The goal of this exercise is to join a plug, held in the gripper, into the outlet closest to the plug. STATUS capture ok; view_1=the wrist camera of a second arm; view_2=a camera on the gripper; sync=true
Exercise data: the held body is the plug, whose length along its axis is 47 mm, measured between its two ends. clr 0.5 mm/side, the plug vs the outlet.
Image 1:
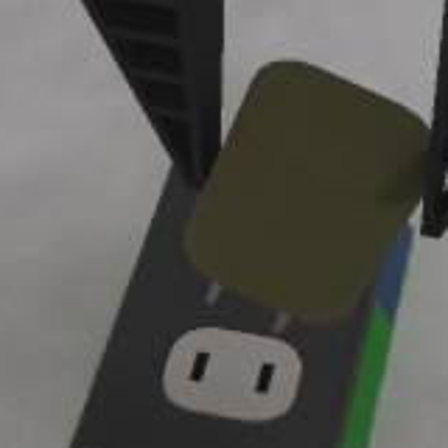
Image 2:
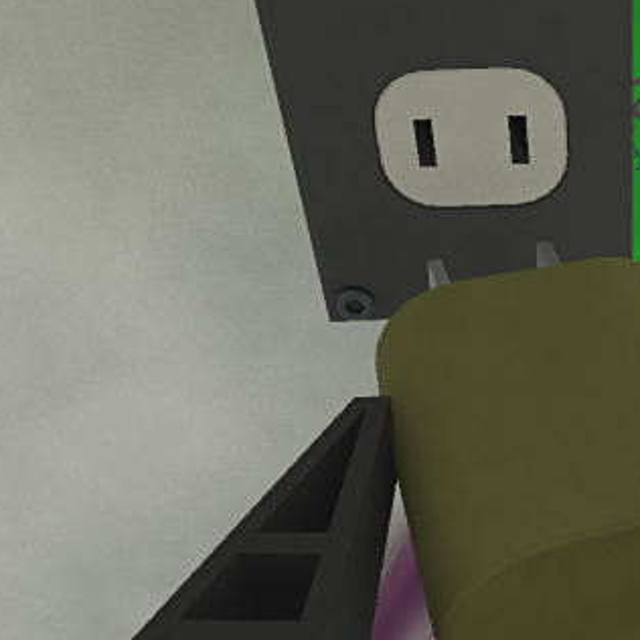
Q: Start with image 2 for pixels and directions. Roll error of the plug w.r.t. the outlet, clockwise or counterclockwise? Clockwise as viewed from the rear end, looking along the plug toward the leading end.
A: Clockwise

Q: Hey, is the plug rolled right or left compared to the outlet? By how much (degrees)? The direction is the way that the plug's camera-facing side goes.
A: Right, 3 deg

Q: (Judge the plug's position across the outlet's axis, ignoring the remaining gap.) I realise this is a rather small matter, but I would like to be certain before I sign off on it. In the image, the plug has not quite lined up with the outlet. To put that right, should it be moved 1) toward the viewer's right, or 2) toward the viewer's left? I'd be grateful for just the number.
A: 2

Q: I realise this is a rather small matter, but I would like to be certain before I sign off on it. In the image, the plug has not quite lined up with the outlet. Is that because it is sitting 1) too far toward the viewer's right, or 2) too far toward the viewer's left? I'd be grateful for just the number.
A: 1

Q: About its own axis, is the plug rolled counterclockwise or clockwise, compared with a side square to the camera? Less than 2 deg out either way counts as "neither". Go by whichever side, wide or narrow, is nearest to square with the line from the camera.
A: Clockwise

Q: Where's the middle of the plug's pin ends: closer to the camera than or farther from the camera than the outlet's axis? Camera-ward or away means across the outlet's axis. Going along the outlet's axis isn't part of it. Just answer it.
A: Farther

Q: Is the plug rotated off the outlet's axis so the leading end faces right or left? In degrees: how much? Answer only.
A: Left, 18 deg
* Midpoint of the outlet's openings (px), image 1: (232, 372)
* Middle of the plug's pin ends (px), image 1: (246, 306)
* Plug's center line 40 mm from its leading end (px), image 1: (324, 162)
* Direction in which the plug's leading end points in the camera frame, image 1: [-0.27, 0.51, 0.82]
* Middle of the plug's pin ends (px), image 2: (489, 272)
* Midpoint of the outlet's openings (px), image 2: (472, 141)
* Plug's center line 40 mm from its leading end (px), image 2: (608, 539)
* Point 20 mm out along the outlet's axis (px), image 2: (457, 220)
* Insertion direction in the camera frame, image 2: [0.00, -0.57, 0.82]
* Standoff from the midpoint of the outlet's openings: 25.0 mm
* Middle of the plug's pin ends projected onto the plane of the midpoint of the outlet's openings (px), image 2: (502, 167)
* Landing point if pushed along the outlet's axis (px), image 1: (246, 392)

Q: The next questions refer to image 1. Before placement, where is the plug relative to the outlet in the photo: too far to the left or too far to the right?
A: It's too far to the right.
